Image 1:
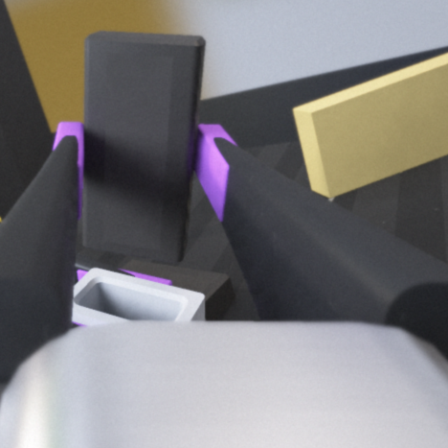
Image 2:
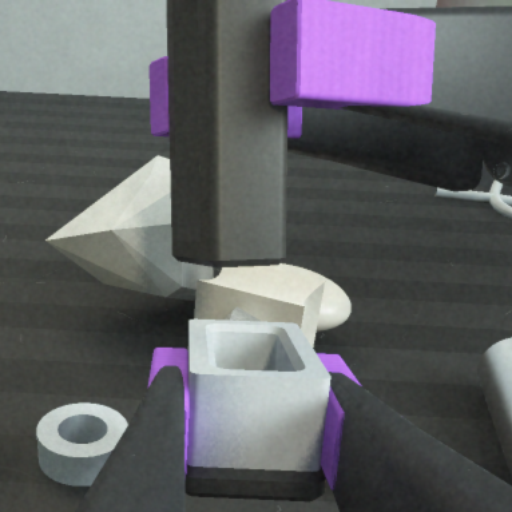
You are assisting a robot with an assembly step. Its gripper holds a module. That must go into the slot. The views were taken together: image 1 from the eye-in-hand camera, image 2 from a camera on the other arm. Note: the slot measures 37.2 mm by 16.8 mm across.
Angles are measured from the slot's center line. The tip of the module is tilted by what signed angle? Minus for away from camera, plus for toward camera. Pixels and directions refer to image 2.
+5°

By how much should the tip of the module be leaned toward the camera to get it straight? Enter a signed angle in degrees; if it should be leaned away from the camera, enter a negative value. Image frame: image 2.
-5°

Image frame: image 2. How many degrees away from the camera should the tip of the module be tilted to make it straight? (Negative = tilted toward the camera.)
5°

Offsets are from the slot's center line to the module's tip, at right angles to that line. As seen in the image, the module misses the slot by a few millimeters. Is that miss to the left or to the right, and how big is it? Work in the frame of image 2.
To the left, 7 mm

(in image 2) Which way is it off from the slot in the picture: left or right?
Left

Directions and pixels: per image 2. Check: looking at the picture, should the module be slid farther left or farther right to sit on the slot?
Farther right

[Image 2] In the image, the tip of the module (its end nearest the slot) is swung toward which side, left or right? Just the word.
right

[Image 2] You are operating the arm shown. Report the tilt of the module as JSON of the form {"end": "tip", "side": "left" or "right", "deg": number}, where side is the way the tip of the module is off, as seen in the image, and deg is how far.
{"end": "tip", "side": "right", "deg": 4}

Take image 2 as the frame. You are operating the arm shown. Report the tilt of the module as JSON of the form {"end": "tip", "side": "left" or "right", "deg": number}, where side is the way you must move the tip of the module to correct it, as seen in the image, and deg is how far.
{"end": "tip", "side": "left", "deg": 4}
